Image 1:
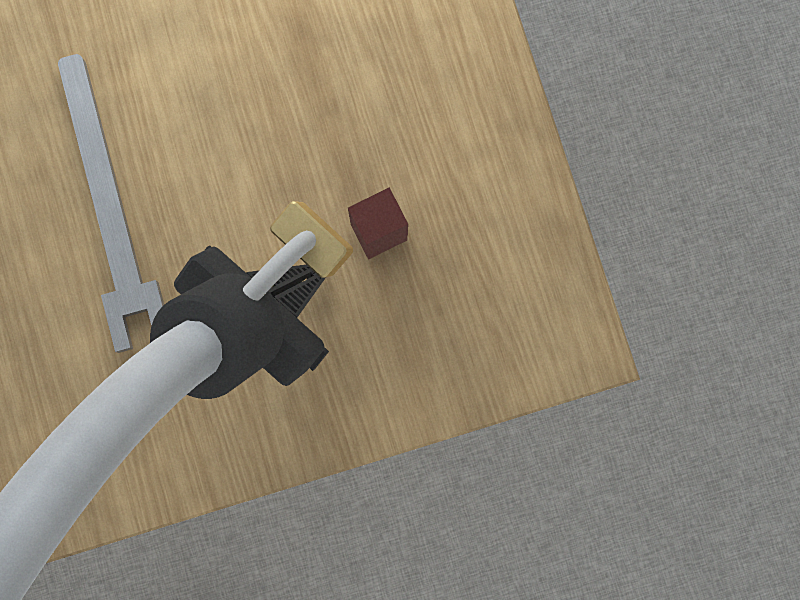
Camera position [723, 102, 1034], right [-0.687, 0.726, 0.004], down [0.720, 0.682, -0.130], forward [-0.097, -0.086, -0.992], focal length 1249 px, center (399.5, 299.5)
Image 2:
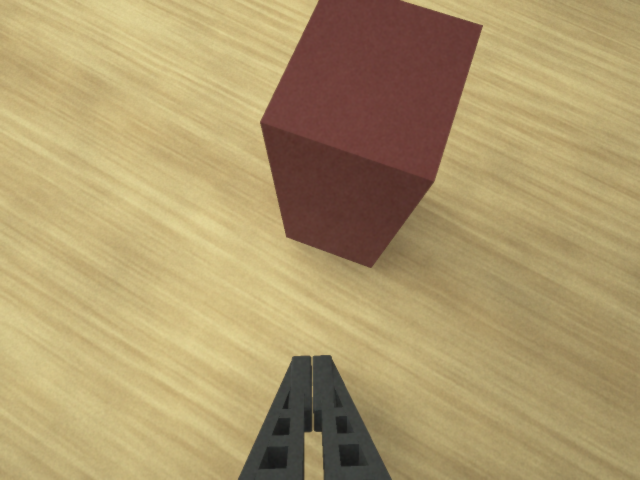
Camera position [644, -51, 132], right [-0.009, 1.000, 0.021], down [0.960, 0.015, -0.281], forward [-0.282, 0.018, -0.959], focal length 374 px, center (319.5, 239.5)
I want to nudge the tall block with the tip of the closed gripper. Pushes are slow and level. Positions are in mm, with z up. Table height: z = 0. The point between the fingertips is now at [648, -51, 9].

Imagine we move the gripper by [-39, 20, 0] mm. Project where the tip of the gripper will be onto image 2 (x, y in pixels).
[373, 245]

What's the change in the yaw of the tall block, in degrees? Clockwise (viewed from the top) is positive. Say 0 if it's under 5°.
-17

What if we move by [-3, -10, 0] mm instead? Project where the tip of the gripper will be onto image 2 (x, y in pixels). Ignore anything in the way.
[279, 354]
